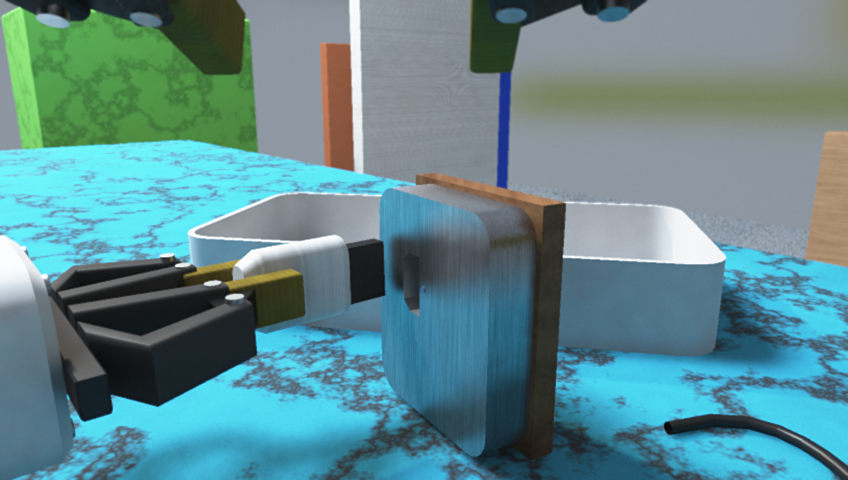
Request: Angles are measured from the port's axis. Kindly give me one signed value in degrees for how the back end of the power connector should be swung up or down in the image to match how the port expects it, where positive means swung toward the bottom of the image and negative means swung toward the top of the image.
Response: -3°
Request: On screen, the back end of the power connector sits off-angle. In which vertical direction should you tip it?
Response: Up
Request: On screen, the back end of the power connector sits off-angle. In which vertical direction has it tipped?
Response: Down
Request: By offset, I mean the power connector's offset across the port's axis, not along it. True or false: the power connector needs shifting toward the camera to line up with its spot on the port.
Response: True
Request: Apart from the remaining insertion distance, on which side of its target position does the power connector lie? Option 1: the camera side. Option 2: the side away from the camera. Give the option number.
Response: 2
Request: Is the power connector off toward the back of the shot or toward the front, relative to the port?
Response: Toward the back
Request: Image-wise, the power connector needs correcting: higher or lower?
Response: Lower
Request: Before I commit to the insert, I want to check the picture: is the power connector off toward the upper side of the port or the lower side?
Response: It's off toward the upper side in the picture.
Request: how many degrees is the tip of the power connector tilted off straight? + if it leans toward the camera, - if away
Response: -7°
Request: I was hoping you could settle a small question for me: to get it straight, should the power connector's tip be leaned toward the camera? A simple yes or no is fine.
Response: Yes
